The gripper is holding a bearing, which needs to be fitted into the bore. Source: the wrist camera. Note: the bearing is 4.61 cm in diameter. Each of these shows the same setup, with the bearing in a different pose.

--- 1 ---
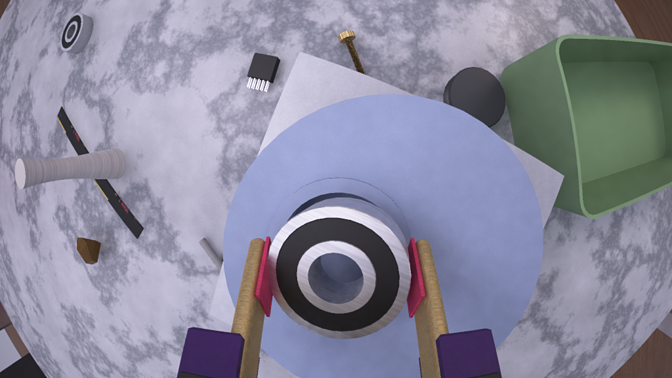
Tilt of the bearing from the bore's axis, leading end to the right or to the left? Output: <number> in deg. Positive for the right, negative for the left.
7
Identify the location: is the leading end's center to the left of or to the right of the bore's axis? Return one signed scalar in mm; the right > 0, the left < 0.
2.6
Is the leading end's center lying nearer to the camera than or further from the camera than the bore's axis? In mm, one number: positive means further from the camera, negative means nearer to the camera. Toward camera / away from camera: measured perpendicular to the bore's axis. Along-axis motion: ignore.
-0.6
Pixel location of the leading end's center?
[344, 260]

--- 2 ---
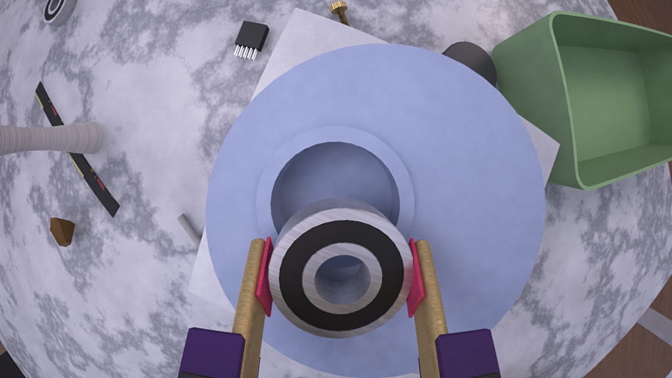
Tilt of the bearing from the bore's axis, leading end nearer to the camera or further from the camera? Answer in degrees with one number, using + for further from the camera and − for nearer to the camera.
-1
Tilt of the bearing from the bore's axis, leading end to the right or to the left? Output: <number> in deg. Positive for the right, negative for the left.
-5
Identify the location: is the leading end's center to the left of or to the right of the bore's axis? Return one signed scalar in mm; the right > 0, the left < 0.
1.1
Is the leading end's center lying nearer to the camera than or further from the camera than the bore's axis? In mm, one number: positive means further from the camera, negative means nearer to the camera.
18.5
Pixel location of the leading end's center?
[338, 260]

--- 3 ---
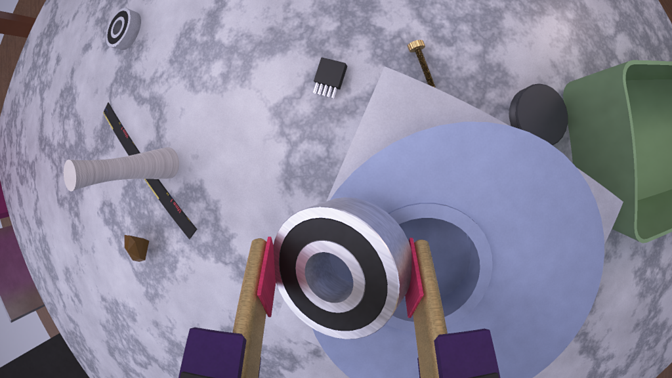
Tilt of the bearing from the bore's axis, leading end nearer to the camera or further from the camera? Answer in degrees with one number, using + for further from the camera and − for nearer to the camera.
-1
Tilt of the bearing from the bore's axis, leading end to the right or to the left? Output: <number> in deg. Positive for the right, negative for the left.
17
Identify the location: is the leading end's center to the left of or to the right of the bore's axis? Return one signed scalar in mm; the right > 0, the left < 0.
-28.2
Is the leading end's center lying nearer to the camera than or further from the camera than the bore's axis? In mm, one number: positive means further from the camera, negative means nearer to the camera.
-9.1
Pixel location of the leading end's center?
[350, 260]

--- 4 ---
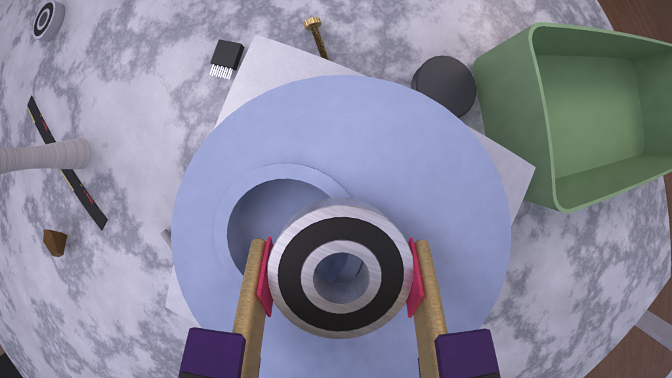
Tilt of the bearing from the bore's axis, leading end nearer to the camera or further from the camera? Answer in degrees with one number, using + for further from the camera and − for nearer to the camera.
2
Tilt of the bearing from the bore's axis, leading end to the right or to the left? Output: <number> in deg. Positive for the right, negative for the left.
-2
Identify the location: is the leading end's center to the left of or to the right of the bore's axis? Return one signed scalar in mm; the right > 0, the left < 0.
20.2
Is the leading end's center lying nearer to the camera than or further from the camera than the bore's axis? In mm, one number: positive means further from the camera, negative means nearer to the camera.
1.0
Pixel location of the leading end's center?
[339, 260]

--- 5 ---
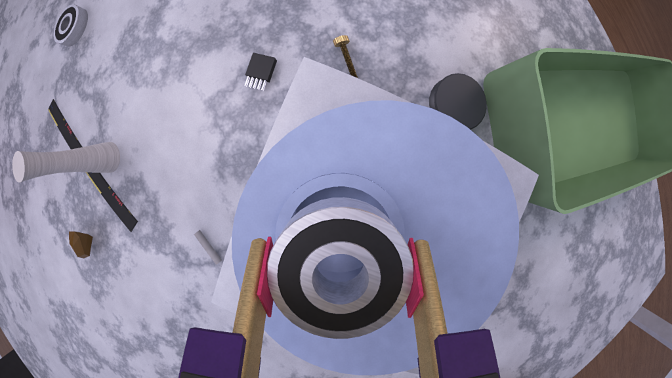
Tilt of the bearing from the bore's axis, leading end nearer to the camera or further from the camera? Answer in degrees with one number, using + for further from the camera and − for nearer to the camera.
0
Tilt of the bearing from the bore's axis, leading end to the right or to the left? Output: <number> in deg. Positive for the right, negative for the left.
0
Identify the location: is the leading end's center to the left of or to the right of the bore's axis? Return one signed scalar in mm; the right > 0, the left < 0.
-0.3
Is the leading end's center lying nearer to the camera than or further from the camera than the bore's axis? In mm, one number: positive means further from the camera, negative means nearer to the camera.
0.0
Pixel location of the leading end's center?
[340, 260]
